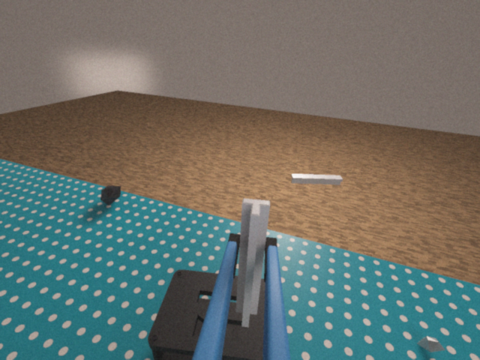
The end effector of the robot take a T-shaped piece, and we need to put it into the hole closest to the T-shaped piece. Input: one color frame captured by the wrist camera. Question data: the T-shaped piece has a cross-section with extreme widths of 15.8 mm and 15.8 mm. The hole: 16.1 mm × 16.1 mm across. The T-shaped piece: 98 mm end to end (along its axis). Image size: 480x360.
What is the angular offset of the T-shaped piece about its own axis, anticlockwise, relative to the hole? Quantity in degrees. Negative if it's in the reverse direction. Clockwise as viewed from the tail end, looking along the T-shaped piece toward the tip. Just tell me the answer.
0
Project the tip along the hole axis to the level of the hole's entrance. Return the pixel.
[244, 331]
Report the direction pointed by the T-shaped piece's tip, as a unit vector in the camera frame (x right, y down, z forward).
[-0.04, 0.88, 0.47]
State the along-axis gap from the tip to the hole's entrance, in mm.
18.4
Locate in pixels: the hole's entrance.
[236, 330]
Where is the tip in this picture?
[245, 316]
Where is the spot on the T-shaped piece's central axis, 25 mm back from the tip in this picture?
[247, 294]
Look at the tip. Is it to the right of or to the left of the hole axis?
right
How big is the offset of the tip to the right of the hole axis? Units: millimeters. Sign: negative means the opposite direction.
6.4
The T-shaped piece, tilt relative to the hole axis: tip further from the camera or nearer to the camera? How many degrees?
1 degree nearer
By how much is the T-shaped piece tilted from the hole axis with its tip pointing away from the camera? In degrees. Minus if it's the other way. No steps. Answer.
-1
